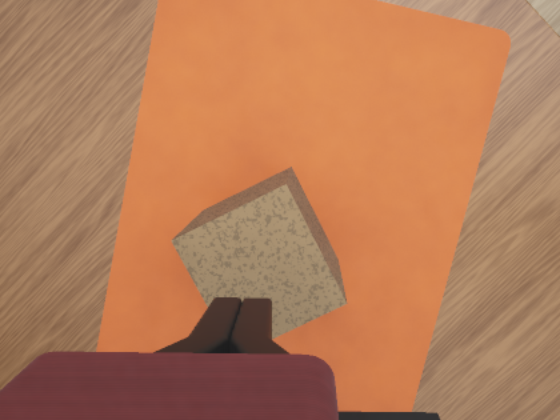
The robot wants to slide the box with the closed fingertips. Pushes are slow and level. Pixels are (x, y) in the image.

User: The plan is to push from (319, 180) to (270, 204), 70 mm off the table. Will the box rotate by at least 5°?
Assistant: Yes
